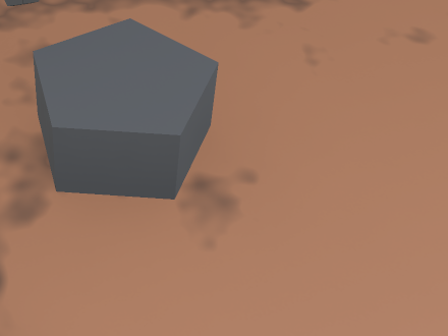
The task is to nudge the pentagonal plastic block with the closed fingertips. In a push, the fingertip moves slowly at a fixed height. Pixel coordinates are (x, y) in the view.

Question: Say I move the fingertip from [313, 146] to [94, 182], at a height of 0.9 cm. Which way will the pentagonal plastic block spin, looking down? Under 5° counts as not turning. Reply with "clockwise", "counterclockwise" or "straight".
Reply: clockwise

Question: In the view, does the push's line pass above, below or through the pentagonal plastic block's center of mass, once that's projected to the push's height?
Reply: Below it

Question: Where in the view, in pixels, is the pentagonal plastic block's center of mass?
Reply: [122, 108]

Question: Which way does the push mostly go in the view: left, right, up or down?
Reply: left
